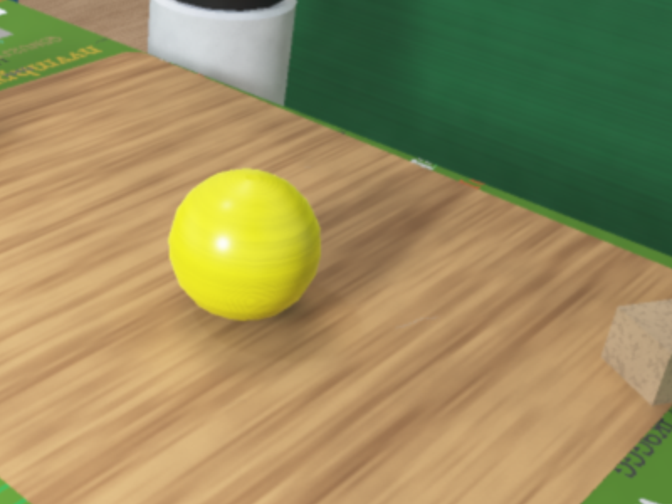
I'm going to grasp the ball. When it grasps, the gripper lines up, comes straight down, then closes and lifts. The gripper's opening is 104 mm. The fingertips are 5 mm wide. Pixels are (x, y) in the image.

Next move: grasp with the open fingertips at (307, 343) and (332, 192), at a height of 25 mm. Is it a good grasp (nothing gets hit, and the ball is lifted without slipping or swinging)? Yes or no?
No
